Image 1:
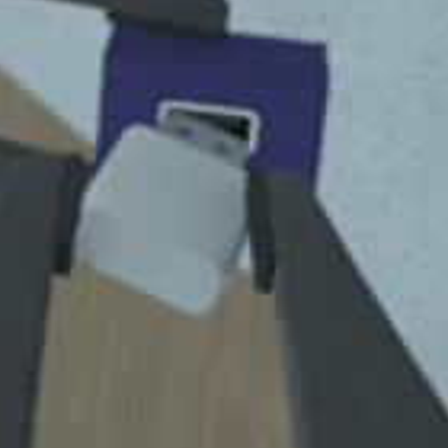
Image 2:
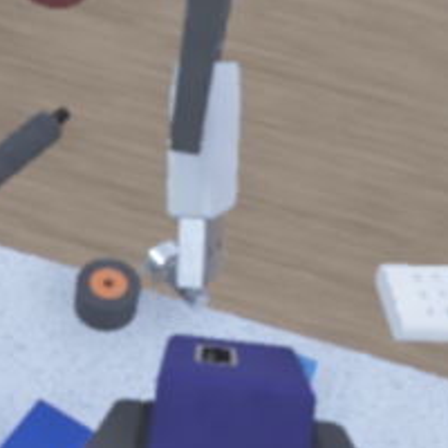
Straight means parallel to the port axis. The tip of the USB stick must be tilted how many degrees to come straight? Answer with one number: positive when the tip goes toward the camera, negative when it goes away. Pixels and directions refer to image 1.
+3°

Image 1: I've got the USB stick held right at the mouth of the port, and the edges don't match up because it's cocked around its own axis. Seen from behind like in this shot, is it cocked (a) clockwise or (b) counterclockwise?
a

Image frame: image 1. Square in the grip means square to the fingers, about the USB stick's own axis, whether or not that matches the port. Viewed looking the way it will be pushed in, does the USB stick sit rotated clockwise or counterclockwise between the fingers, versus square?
clockwise

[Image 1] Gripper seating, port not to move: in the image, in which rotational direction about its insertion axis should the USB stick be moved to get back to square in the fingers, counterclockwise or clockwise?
Counterclockwise

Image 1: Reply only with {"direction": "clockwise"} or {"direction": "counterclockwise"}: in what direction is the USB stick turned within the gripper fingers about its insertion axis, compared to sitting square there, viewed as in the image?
{"direction": "clockwise"}

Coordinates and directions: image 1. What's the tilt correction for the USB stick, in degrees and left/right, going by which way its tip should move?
7° left

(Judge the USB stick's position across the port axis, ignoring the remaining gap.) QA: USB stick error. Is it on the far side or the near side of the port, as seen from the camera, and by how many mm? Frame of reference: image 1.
Near side, 4 mm
